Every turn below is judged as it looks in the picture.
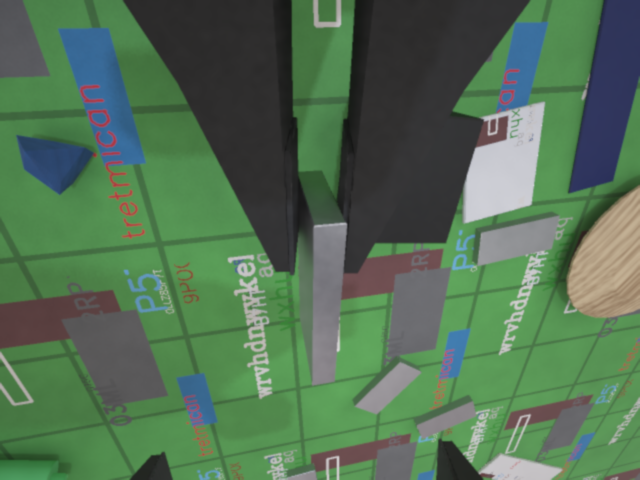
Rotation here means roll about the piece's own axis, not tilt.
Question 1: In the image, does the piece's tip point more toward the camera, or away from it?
away
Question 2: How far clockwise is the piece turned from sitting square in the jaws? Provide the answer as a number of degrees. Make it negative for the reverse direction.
-11
